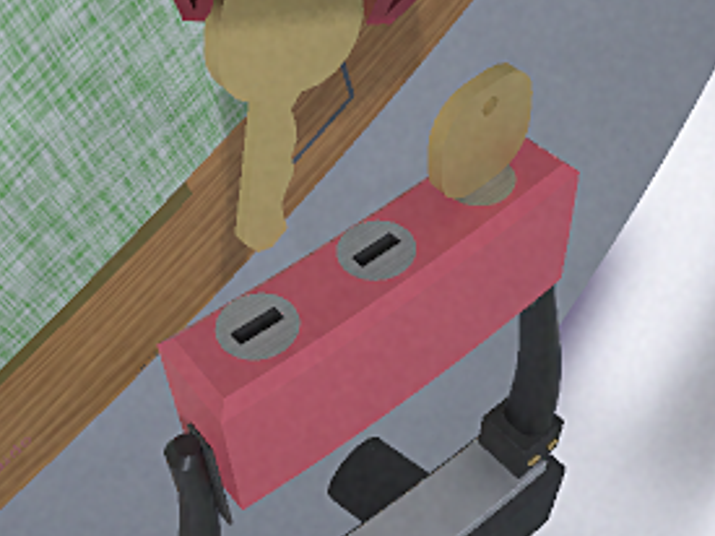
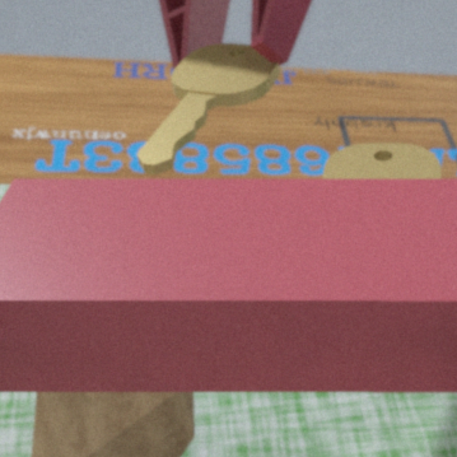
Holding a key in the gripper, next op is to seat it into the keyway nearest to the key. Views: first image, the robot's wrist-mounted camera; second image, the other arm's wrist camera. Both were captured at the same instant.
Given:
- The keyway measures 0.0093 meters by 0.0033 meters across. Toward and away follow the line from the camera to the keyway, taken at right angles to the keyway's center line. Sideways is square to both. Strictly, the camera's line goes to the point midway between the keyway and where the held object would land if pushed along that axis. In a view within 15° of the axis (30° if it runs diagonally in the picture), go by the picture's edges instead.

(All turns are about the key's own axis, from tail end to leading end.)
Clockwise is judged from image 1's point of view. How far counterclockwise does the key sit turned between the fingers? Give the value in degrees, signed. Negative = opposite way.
27
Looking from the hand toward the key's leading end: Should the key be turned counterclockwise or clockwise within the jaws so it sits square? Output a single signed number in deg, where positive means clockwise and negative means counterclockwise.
27
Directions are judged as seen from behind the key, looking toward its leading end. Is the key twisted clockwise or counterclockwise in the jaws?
Counterclockwise
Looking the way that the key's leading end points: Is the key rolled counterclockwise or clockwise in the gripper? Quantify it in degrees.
Counterclockwise, 27°
